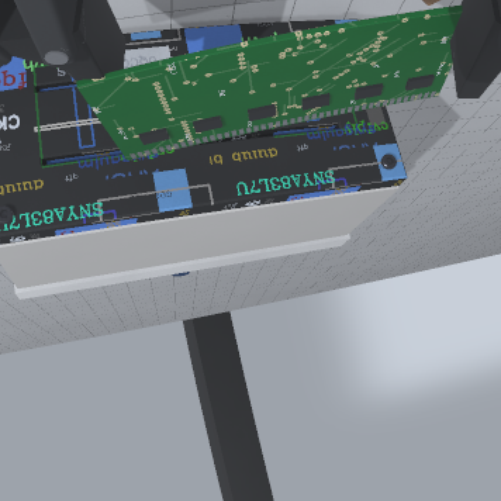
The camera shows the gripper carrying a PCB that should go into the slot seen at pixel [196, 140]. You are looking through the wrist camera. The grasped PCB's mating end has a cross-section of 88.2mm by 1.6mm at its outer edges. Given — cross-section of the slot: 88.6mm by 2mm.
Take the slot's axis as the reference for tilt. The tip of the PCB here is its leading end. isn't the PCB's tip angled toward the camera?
no
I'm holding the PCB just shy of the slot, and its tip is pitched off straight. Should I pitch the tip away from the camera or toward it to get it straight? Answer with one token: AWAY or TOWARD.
TOWARD
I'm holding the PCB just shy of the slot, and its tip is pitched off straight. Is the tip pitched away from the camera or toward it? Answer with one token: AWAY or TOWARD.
AWAY
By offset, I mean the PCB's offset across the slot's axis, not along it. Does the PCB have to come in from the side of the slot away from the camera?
Yes
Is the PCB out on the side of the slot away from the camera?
Yes
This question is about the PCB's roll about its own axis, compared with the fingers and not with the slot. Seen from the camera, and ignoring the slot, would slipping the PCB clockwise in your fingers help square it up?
Yes
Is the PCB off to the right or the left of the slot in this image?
The right
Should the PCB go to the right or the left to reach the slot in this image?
The left
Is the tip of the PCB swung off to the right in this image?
Yes.
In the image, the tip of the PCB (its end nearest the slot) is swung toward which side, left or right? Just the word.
right
